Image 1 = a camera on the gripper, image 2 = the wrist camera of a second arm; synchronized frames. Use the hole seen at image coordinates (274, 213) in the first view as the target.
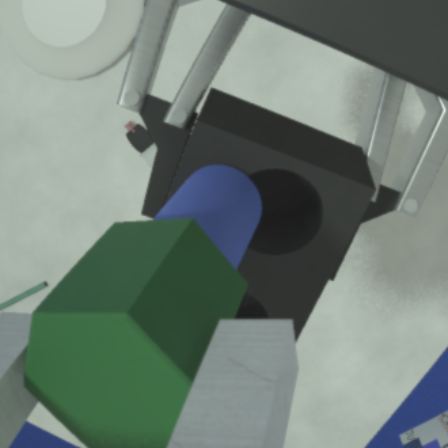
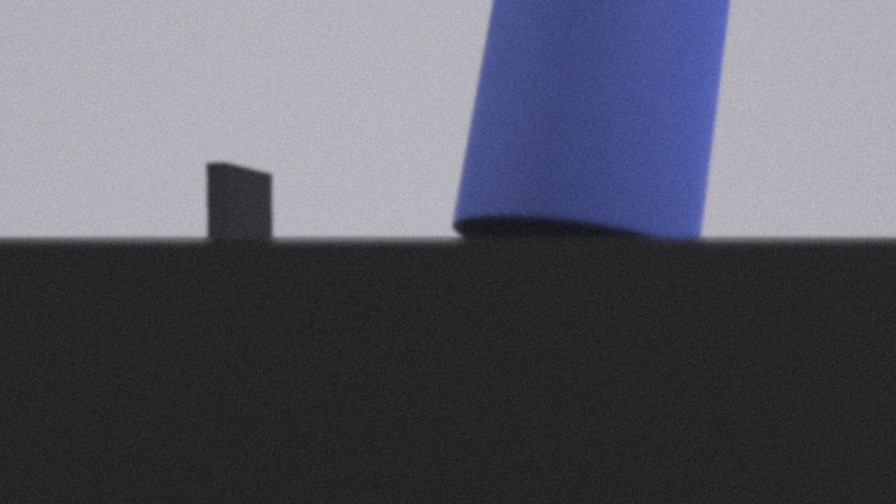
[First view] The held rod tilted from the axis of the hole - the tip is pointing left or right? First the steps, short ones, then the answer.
Tip at (221, 204)
50 mm back along its center line: (154, 309)
If it were straight, that would be at (199, 325)
The difference has a component of 45.5 px left
At about 5.26 px/mm, that's 45.5 / 5.26 = 8.7 mm
Its rear end leans asin(8.7 / 50) = 10° that way, so its tip points right
=> right
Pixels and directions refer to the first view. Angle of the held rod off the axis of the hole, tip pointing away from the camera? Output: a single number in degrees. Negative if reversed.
2
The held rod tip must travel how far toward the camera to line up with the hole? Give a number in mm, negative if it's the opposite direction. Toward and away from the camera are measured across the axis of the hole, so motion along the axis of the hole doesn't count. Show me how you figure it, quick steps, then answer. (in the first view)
The first view: tip at (221, 204), hole at (274, 213)
The second view: tip at (567, 246), hole at (410, 267)
Let g be the gap along the axis, d the offset away from the first view's camera, and s the offset to the right in the first view
s ≈ -14.4 mm
In the first view it looks -2.1 mm out along the axis: 0.46 g + 0.88 d + 0.09 s = -2.1
In the second view it looks 2.0 mm out along the axis: 1.0 g - 0.1 d + 0.02 s = 2.0
Solving: g = 2.1 mm, d = -2.0 mm
=> -2.0
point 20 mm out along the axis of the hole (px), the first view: (274, 252)
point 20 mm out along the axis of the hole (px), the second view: (411, 52)
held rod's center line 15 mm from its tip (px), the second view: (590, 94)
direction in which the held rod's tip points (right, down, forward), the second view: [-0.18, 0.98, -0.11]
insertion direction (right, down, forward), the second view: [0.00, 0.99, -0.10]
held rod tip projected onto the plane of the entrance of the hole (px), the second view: (567, 269)
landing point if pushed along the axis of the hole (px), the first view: (221, 200)
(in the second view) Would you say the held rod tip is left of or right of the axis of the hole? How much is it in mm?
14.2 mm right
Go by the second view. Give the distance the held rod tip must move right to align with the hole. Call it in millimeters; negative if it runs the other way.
-14.2
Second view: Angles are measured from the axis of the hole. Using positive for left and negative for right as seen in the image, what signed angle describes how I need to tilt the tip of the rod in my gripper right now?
-10°
